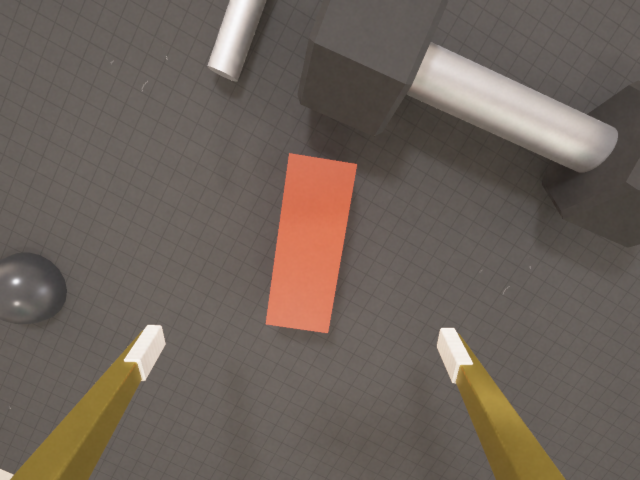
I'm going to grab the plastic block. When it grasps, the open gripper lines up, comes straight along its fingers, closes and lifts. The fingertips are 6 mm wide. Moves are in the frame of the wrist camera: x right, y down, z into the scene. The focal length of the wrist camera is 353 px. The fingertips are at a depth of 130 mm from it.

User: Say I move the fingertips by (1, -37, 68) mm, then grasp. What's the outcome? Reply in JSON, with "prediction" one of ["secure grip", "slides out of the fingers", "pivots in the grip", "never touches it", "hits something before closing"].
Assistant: {"prediction": "secure grip"}

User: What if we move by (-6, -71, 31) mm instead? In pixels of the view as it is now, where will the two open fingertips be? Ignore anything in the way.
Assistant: (181, 160) and (402, 163)

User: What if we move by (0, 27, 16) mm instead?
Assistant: (181, 388) and (425, 390)

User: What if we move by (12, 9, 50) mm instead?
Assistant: (232, 326) and (429, 328)
